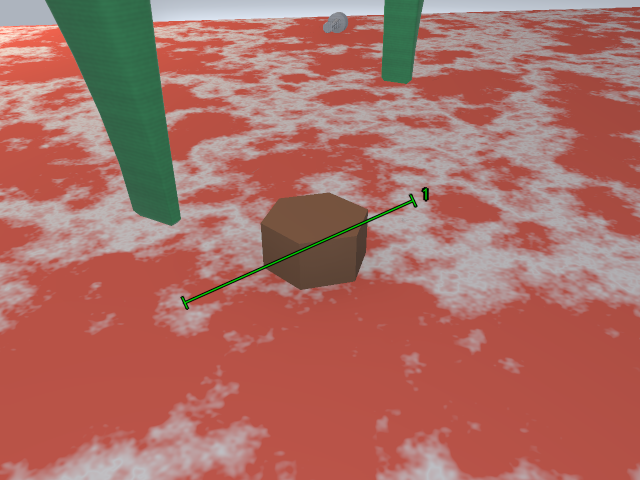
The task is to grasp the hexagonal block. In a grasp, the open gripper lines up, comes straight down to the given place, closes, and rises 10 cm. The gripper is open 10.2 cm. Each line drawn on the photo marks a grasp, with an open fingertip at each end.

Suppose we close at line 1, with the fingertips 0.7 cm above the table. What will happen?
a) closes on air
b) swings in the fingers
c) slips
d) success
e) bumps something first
d
